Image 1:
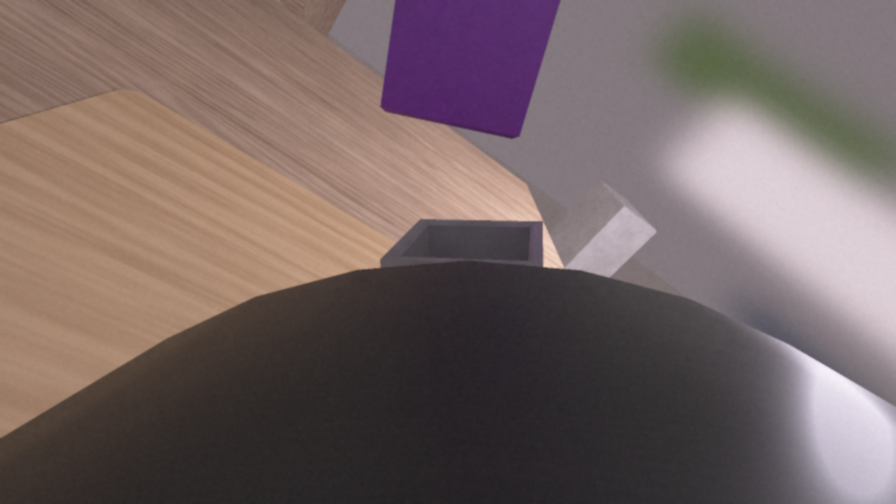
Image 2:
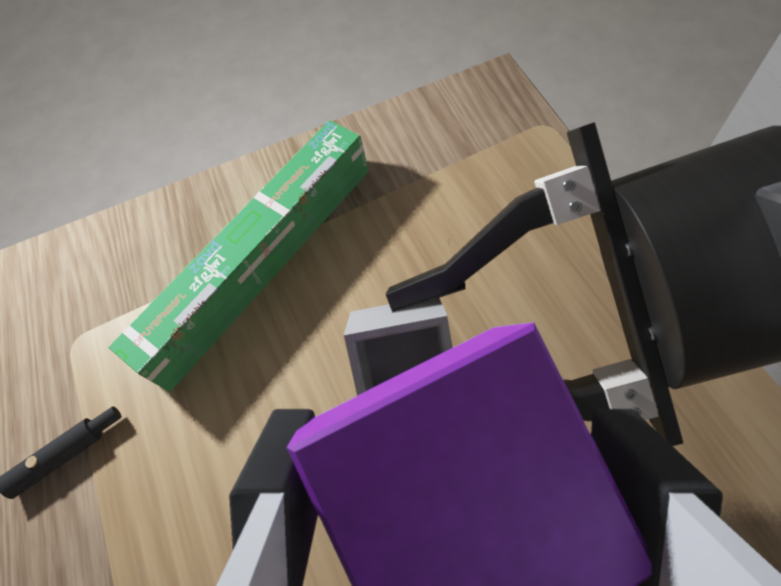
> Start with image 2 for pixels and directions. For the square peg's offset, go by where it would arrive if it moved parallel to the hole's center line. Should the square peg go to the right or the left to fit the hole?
It should go to the left.
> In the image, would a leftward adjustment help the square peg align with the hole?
Yes
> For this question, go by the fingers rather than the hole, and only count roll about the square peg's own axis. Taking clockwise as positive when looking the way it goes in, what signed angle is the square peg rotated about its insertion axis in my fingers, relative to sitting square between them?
-26°
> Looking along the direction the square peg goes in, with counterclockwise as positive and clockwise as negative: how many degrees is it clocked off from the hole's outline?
14°
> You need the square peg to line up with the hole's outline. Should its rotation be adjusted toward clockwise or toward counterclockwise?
It should be adjusted toward clockwise.
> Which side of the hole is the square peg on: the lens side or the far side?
the far side
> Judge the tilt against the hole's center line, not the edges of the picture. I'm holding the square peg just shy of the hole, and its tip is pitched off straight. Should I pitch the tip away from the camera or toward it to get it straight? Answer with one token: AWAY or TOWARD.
TOWARD
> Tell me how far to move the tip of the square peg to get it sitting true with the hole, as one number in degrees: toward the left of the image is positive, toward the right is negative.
-6°
